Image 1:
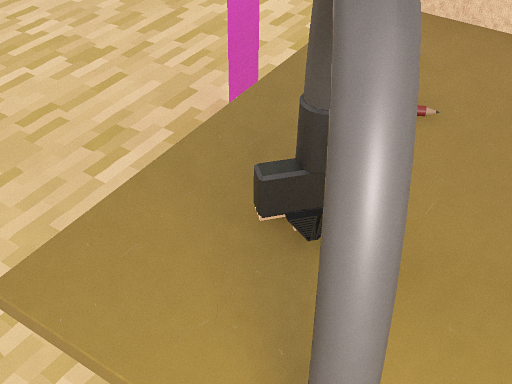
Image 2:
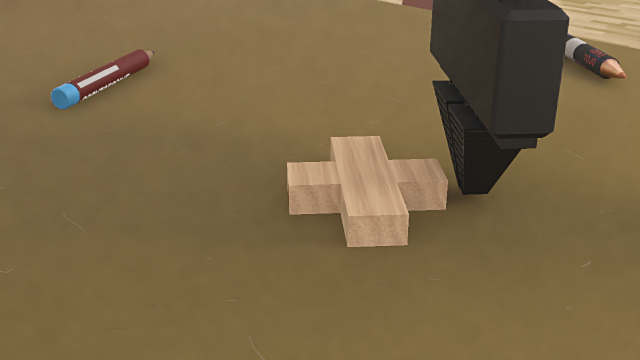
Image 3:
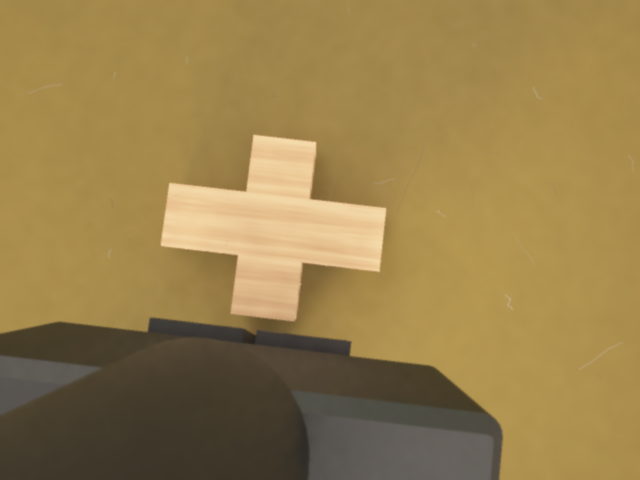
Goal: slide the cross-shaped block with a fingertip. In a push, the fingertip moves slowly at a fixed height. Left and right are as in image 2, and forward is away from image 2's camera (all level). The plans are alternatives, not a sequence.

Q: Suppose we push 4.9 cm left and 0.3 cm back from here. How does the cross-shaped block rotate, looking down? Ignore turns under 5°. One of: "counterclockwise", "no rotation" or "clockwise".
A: no rotation

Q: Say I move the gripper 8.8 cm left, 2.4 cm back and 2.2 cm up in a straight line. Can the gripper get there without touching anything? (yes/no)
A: no

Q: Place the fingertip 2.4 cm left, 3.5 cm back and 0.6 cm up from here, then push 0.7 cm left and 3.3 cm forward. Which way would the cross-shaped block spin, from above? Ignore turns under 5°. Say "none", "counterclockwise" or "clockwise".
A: counterclockwise

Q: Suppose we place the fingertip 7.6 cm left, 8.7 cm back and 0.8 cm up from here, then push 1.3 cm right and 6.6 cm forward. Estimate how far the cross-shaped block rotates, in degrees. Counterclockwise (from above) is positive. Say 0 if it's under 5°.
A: 0

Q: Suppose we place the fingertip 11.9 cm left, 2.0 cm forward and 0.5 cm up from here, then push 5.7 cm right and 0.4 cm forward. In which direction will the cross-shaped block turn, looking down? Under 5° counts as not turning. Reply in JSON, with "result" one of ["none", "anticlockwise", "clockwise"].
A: {"result": "clockwise"}

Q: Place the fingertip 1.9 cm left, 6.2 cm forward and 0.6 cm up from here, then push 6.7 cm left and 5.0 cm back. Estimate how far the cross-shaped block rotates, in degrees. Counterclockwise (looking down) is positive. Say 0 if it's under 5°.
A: 47
